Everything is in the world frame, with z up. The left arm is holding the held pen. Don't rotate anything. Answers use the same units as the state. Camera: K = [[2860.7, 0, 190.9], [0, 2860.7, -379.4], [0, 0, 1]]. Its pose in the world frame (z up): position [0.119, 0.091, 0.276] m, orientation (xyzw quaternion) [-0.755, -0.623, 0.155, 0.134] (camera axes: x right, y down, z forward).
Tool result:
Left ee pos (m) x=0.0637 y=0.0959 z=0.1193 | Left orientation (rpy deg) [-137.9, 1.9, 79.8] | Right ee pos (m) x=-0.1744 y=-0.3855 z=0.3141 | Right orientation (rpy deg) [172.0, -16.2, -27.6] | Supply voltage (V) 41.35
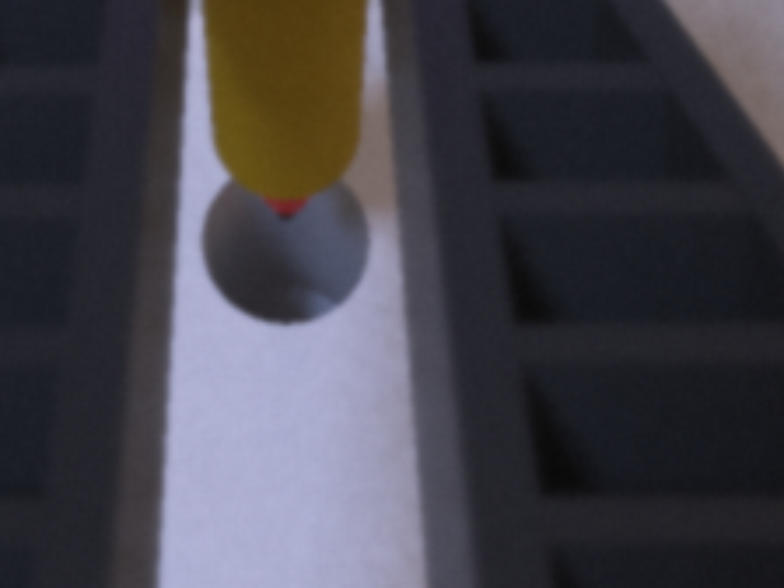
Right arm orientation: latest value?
[172.0, -16.2, -27.6]
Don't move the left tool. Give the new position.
x=0.0637 y=0.0959 z=0.1193
